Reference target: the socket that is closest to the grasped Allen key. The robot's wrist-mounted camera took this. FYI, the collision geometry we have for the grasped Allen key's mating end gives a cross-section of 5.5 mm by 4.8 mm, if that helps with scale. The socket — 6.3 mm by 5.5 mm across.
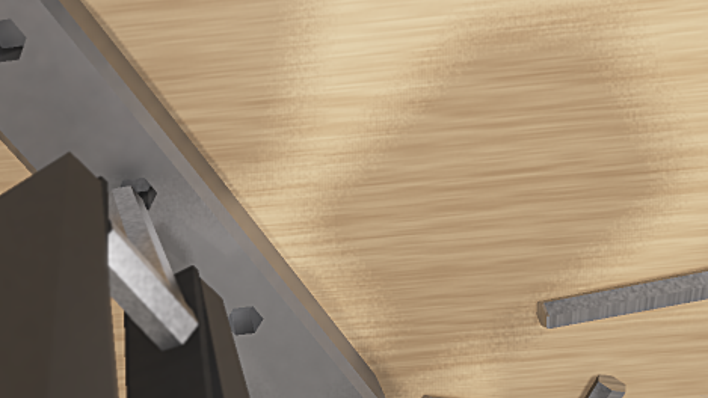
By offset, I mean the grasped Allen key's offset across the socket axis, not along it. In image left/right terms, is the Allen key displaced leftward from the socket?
Yes
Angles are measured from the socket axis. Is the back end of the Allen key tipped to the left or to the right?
right
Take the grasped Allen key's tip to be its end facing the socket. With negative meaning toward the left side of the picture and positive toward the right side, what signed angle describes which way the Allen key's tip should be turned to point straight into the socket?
+7°
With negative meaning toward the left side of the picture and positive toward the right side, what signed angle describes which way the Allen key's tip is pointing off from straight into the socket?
-7°
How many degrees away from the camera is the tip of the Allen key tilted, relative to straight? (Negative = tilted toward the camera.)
6°
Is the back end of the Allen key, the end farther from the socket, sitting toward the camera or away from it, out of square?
Toward the camera
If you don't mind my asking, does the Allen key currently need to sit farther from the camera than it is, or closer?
farther
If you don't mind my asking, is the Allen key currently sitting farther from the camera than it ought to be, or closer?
closer
